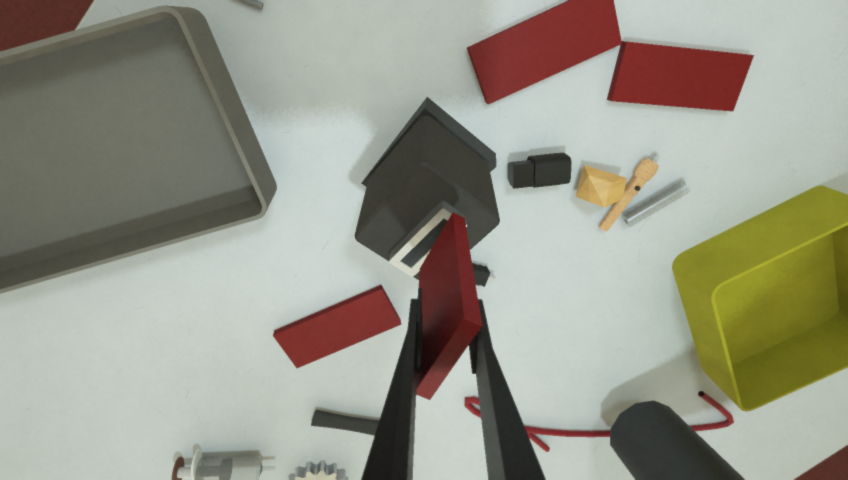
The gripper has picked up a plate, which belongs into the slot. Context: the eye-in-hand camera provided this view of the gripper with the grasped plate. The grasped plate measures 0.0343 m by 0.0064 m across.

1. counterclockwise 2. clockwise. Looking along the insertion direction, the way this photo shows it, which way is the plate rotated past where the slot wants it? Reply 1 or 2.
1

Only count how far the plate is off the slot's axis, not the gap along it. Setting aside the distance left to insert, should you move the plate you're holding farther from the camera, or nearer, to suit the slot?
Farther

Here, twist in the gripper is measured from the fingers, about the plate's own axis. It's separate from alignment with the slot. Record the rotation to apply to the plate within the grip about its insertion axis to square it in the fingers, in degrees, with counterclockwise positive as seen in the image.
+28°

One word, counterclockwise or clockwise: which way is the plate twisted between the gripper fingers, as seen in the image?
clockwise

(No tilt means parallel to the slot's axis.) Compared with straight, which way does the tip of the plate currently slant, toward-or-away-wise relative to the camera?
Away from the camera

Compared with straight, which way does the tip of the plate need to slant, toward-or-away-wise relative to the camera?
Toward the camera
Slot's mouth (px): [426, 244]
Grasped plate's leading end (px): [441, 243]
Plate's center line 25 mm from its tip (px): [442, 268]
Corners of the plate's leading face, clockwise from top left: [452, 211], [464, 217], [430, 273], [419, 268]
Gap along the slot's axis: 9.7 mm
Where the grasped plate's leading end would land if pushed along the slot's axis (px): [441, 232]
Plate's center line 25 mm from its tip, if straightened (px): [442, 277]
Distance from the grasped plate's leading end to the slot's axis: 10.6 mm
